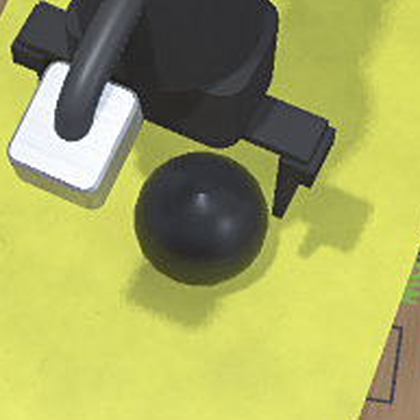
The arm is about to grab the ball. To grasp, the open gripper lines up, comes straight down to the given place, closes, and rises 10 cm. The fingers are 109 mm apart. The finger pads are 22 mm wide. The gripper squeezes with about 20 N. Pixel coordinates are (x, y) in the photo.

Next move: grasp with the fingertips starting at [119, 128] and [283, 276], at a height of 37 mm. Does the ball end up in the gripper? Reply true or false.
true
